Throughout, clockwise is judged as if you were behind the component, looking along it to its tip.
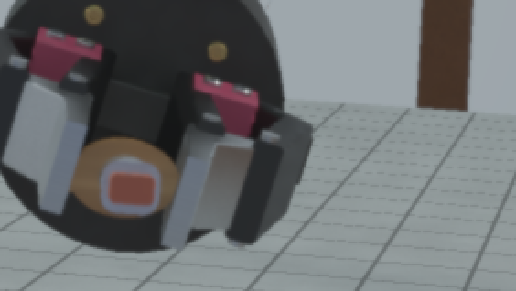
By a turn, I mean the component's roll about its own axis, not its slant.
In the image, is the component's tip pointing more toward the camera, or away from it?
toward
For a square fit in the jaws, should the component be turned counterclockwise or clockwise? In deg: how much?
counterclockwise, 12 degrees
